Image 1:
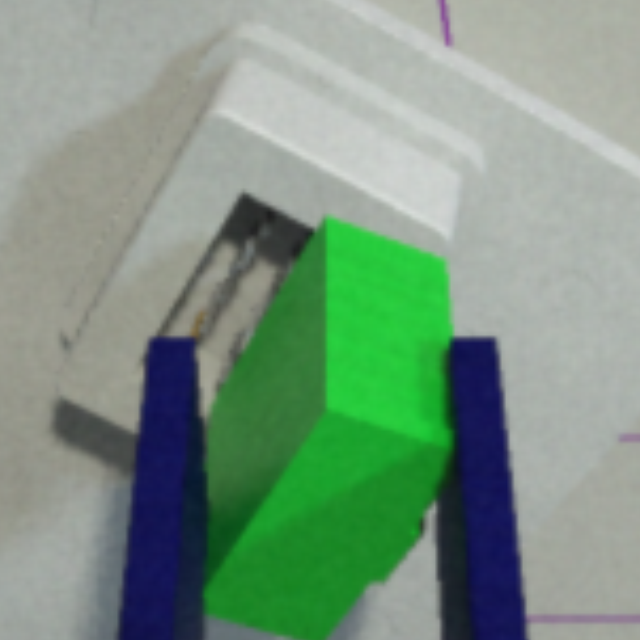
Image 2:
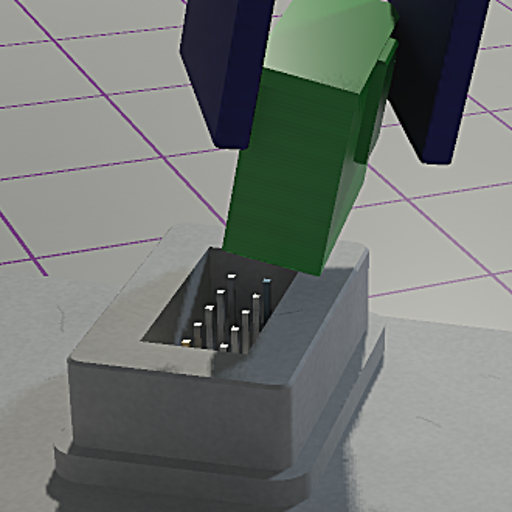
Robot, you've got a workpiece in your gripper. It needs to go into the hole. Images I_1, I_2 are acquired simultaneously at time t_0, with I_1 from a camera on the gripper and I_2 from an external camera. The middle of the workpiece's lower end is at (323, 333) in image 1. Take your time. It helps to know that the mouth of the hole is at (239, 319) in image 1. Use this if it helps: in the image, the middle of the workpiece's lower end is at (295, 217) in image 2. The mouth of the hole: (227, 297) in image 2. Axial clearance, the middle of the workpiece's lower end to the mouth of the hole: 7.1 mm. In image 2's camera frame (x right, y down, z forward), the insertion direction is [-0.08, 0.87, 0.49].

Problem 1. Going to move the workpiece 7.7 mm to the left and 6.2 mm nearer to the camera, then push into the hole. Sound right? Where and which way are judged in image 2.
Not yet. Swing the workpiece's rear end 10° to the left and 5° further from the camera, pivoting on its leading end. Roll it 2° clockwise, as seen from its rear end. Then make that move, and push it straight in.
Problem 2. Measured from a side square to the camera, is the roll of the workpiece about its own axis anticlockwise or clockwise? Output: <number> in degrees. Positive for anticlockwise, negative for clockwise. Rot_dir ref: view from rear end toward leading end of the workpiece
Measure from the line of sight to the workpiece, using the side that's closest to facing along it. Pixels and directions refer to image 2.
-8
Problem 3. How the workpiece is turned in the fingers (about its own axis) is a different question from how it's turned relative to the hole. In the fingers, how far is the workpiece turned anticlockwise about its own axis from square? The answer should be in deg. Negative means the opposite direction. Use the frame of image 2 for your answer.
-25
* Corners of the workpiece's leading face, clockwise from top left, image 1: (325, 212), (446, 256), (321, 439), (210, 403)
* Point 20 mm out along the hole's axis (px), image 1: (191, 459)
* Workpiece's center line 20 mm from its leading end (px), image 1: (323, 509)
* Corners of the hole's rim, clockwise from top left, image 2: (209, 246), (307, 258), (246, 354), (139, 341)
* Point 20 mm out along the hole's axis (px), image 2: (222, 130)
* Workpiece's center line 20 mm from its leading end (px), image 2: (326, 57)
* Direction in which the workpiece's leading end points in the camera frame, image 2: [-0.26, 0.81, 0.52]
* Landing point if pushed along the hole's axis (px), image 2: (296, 273)
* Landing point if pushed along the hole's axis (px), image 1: (336, 287)
